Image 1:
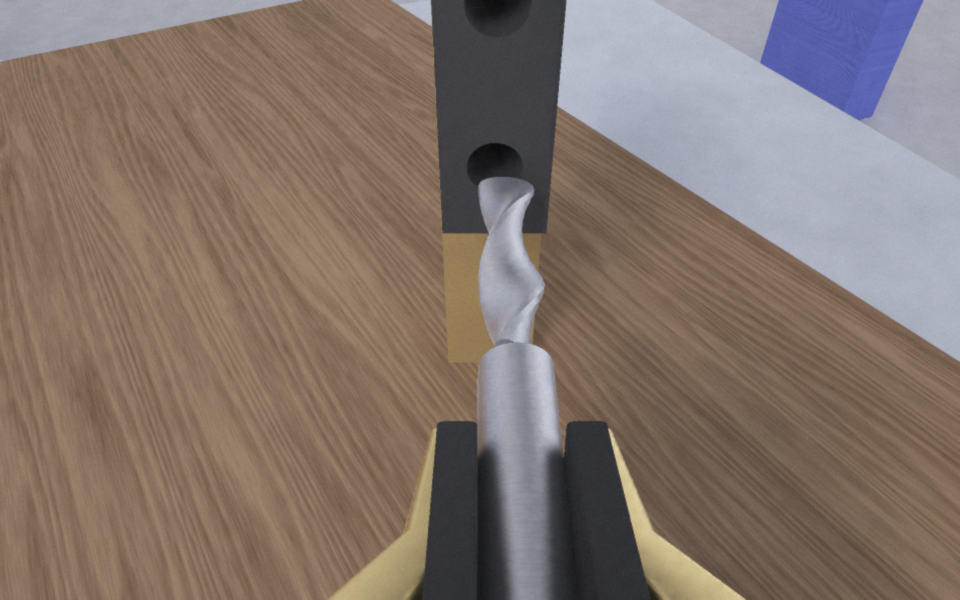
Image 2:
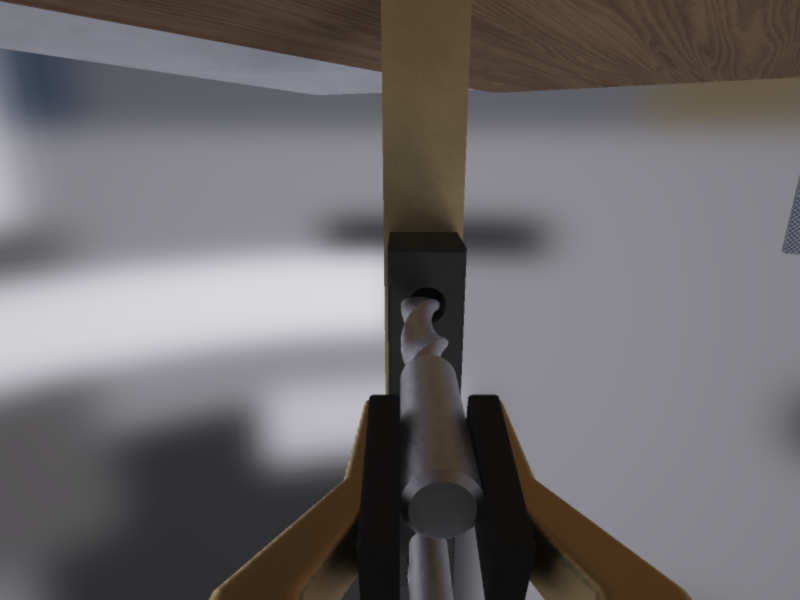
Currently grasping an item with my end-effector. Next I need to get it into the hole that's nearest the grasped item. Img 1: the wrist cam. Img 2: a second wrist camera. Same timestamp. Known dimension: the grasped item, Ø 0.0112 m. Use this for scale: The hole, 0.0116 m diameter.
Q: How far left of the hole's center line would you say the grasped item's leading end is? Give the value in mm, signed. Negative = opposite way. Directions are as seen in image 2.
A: 2

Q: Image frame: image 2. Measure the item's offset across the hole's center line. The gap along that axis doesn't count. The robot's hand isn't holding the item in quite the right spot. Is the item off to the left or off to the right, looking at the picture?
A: It's off to the left.

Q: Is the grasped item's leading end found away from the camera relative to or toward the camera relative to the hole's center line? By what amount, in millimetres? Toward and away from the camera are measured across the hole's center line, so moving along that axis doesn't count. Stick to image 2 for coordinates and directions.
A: toward, 2 mm

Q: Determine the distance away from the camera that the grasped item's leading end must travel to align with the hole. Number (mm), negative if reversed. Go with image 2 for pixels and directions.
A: 2
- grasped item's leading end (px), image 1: [506, 187]
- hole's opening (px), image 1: [494, 168]
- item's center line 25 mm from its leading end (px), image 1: [510, 268]
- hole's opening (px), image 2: [427, 305]
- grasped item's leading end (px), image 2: [420, 305]
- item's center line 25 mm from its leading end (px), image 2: [423, 337]
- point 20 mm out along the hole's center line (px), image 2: [430, 329]
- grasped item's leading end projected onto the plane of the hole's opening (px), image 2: [419, 300]
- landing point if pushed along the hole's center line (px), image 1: [505, 175]
